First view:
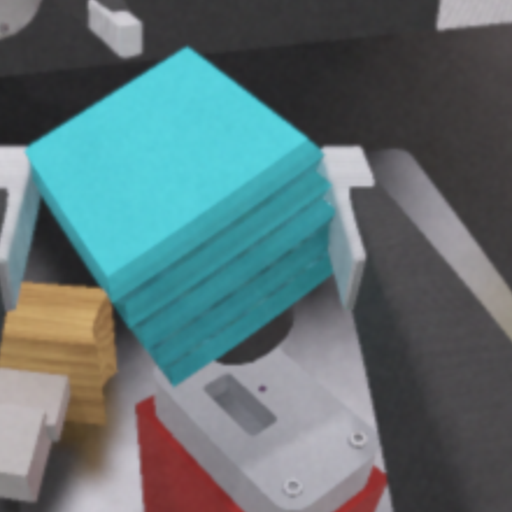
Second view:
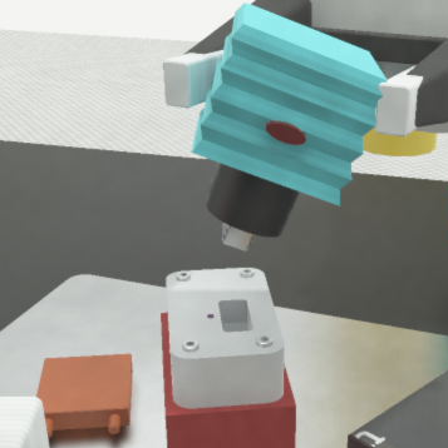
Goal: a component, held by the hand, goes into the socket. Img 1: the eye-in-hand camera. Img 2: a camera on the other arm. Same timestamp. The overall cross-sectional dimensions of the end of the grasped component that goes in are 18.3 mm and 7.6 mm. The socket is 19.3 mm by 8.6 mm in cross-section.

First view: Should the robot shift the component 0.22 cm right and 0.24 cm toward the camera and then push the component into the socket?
No. Swing the component's top 16 degrees right and 14 degrees away from the camera, pivoting on its lower end. Twist it 7 degrees counterclockwise, as seen from its top. Then make that move, and push it straight in.
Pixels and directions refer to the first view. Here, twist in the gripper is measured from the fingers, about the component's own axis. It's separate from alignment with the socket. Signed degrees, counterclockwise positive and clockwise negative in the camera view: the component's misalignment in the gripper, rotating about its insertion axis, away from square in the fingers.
30°
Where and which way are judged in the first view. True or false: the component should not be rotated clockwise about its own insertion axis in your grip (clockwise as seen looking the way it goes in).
False
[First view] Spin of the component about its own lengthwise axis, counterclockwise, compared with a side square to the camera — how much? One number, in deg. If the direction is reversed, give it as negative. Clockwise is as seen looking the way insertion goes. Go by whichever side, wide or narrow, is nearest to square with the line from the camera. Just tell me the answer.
+12
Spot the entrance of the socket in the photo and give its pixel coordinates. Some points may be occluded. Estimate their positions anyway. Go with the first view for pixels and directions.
(239, 403)
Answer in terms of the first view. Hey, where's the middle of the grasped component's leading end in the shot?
(237, 321)
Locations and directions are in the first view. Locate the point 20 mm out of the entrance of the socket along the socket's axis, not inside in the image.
(244, 350)
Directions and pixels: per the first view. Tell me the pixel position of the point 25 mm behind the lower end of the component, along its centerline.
(205, 255)
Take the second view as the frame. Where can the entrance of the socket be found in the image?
(235, 315)
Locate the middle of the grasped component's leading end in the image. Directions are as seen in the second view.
(235, 234)
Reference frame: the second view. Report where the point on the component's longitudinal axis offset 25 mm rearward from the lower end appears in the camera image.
(267, 151)
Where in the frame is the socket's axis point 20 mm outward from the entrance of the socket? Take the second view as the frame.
(234, 252)
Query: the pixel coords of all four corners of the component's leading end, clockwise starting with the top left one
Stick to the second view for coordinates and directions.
(223, 219), (247, 227), (247, 251), (221, 242)
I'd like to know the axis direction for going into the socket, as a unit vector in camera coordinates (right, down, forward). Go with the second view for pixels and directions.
[-0.01, 0.89, 0.46]
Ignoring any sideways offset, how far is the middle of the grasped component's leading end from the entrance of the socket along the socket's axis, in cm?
2.67 cm
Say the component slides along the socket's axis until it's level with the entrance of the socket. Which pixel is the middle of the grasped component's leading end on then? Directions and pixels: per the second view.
(236, 320)
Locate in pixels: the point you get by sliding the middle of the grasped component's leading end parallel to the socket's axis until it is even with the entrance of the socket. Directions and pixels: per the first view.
(231, 395)
